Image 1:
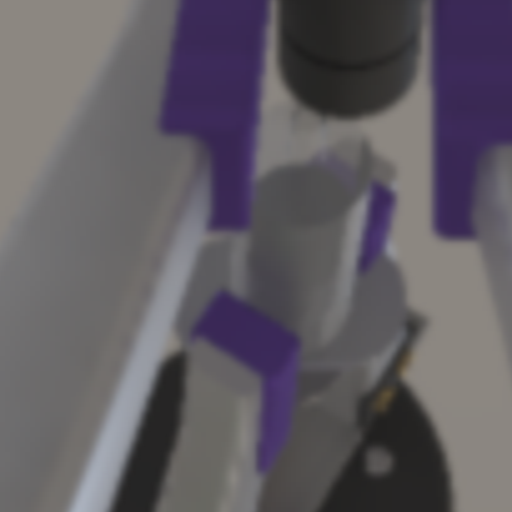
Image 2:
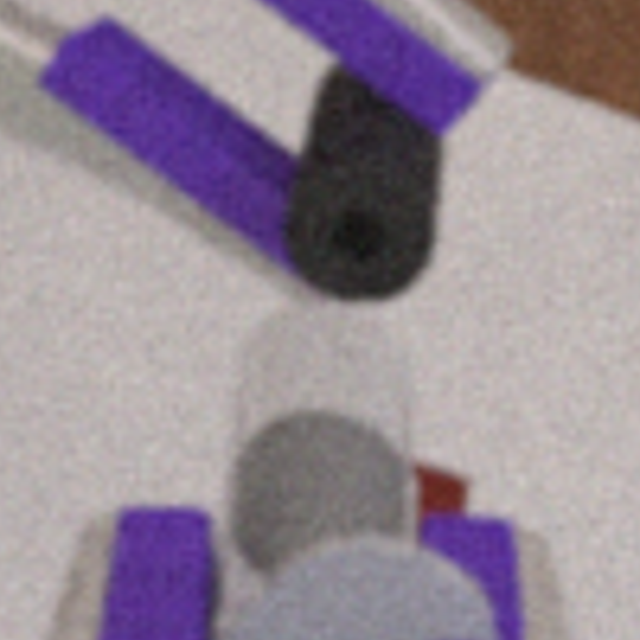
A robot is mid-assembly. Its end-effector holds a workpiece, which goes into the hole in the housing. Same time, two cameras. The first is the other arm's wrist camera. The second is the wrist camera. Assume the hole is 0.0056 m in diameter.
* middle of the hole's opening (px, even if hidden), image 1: [348, 60]
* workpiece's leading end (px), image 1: [309, 117]
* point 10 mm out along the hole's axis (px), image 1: [346, 109]
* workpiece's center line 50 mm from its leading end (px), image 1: [291, 279]
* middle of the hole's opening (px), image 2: [359, 236]
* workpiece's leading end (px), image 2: [324, 312]
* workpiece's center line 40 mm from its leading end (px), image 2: [315, 561]
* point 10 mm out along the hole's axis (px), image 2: [352, 277]
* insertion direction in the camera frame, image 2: [0.03, -0.46, 0.89]
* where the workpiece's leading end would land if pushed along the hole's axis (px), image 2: [333, 265]
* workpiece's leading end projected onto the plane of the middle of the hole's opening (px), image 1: [310, 62]

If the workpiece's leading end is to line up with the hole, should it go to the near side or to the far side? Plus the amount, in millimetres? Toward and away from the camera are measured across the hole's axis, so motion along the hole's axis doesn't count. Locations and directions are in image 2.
near side, 4 mm

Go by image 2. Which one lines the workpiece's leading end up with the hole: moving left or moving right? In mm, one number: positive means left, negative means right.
-2

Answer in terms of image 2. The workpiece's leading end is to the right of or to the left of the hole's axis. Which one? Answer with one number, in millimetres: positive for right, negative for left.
-2

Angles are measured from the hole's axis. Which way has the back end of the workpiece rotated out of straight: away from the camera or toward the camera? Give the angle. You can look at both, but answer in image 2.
Away from the camera, 5°

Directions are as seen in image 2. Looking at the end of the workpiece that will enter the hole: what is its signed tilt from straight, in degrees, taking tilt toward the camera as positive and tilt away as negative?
5°

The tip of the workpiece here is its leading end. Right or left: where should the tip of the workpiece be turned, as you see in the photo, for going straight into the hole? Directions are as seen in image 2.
right
